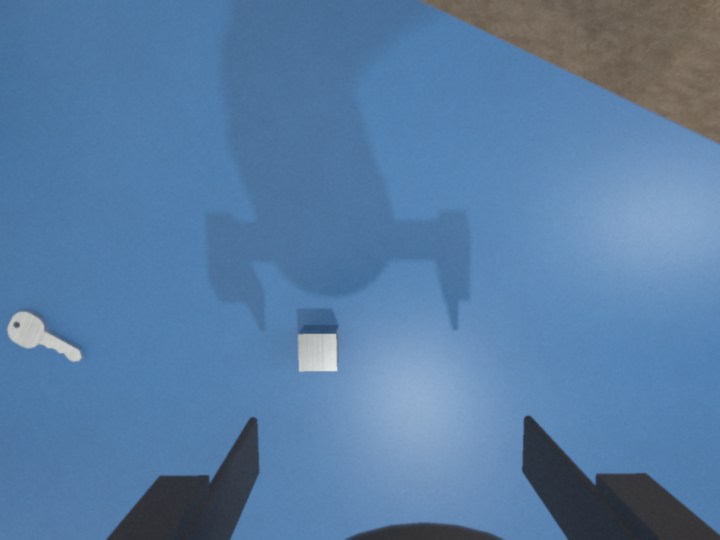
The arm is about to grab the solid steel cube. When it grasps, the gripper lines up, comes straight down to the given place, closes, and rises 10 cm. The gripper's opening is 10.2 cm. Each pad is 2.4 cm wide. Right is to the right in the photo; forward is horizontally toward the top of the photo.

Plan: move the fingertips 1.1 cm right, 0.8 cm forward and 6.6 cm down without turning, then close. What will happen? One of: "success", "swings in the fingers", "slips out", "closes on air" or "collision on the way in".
collision on the way in

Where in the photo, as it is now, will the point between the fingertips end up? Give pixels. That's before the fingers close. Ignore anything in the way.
(401, 366)

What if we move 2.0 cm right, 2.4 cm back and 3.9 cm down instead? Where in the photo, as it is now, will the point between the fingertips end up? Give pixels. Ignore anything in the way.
(423, 446)

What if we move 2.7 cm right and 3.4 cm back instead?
(458, 527)

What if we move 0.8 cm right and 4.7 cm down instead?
(399, 393)

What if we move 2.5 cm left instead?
(326, 444)

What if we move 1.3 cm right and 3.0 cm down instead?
(412, 409)

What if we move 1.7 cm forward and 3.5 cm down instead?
(385, 370)

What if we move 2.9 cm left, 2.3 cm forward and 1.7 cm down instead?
(320, 370)
